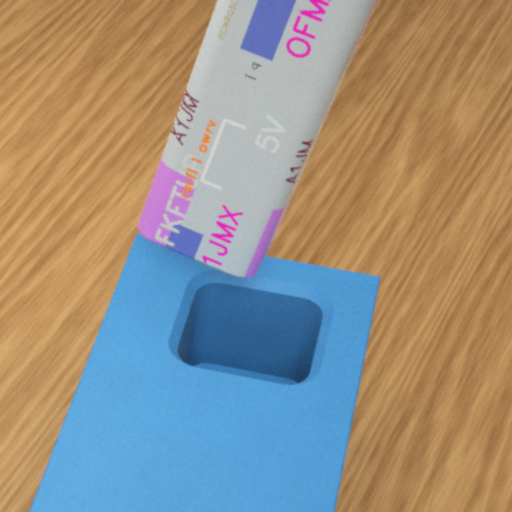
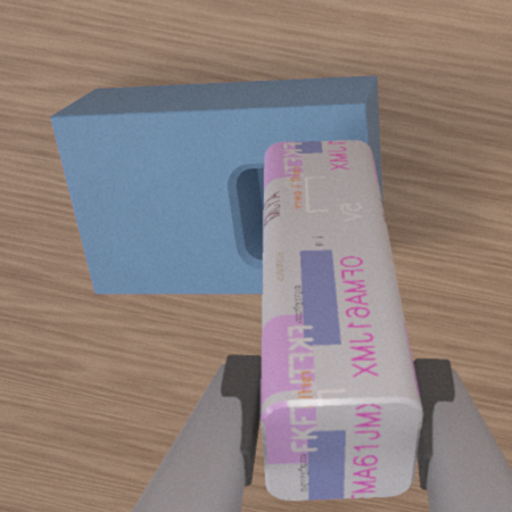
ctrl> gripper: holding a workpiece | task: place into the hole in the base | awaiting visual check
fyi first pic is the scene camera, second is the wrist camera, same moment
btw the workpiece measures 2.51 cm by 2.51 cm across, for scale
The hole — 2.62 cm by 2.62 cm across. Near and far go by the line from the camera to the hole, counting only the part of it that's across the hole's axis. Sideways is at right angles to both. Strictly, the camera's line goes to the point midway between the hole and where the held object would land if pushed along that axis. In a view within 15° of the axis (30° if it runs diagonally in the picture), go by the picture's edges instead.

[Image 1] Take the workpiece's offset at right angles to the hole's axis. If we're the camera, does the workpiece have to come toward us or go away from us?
toward us

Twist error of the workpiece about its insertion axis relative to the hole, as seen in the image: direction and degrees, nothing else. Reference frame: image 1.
clockwise 5°

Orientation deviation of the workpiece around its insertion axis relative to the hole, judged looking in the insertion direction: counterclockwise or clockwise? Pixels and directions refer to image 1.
clockwise

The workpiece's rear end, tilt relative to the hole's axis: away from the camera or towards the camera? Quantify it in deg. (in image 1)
away, 9 degrees

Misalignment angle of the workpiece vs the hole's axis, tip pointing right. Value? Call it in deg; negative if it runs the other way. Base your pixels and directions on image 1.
-13

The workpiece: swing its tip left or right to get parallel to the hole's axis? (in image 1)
right
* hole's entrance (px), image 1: (252, 324)
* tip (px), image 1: (206, 232)
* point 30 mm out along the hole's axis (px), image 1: (271, 202)
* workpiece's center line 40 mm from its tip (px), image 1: (279, 47)
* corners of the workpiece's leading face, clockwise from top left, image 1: (168, 186), (274, 230), (248, 282), (134, 234)
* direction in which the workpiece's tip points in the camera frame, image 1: [-0.24, 0.73, 0.64]
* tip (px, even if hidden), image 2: (318, 187)
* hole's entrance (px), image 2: (287, 218)
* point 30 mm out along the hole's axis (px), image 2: (262, 268)
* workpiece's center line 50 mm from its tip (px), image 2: (330, 327)
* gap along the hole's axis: 1.17 cm
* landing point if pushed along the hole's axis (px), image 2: (326, 170)
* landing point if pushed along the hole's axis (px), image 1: (201, 277)
